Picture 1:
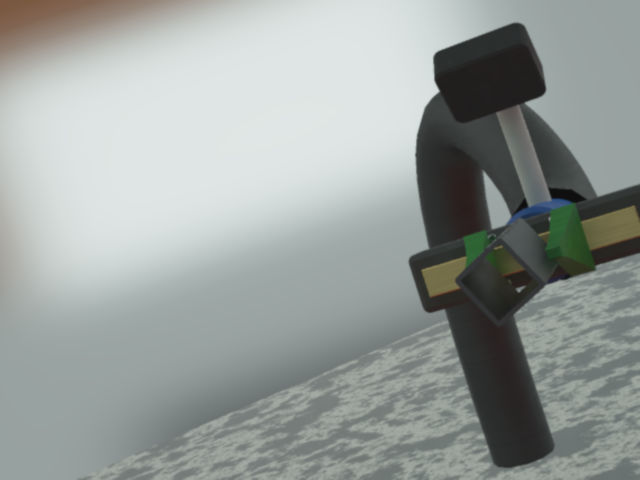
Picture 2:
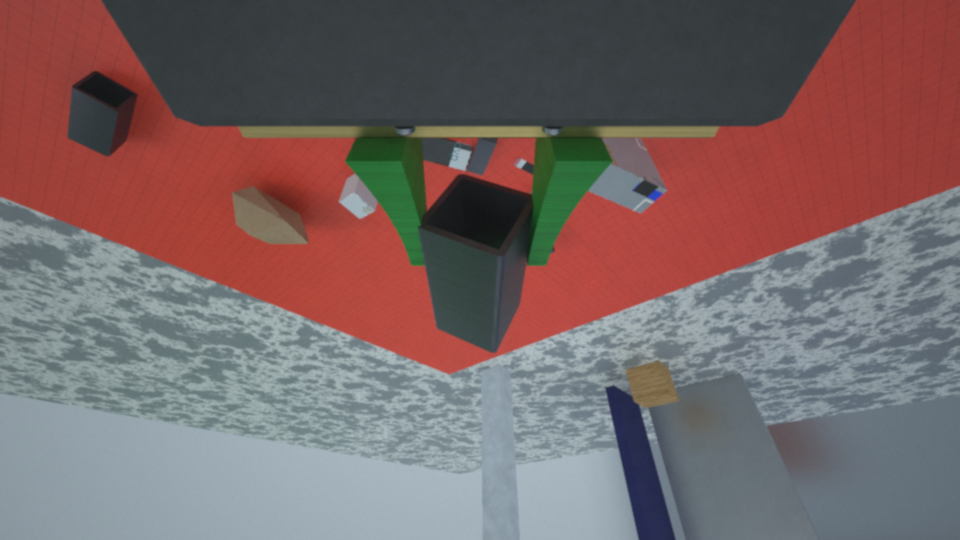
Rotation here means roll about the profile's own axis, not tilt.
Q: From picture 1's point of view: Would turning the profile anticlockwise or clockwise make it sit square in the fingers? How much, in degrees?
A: clockwise, 26 deg
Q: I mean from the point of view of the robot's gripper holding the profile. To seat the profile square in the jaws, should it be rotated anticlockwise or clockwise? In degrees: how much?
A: anticlockwise, 26 deg
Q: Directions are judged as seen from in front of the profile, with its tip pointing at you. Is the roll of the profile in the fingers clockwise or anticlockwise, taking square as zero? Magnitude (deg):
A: anticlockwise, 26 deg
